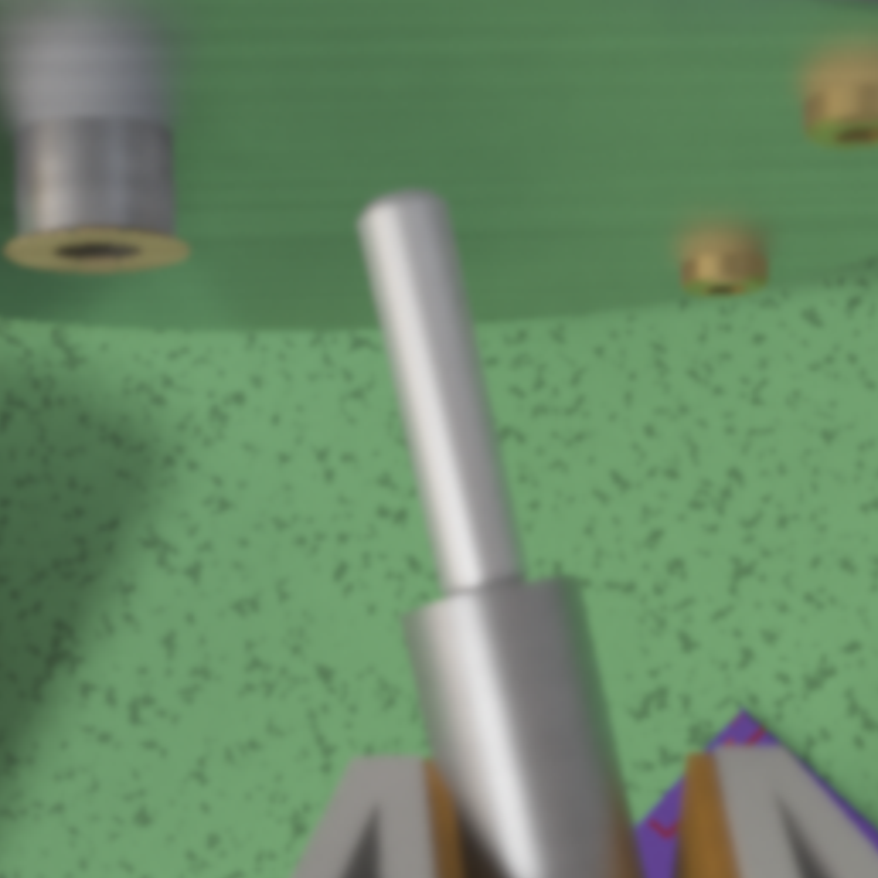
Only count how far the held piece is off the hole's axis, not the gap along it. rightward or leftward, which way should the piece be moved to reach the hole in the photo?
leftward
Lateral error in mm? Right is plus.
14.1 mm
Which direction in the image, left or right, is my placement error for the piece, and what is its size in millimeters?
Right, 14.1 mm
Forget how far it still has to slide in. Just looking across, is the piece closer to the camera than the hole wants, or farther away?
closer
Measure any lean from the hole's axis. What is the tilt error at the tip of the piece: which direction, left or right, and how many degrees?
Left, 12°
